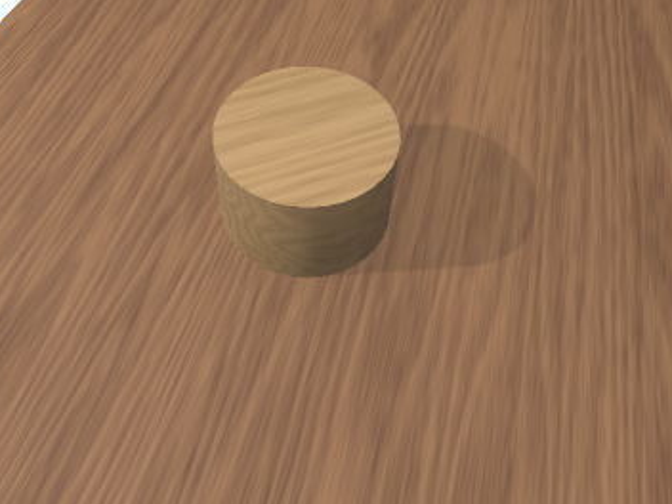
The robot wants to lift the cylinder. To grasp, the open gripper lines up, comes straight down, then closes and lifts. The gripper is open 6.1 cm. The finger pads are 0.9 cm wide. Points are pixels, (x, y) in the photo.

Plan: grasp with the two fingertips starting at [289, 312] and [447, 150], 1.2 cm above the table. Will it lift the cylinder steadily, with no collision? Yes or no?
No
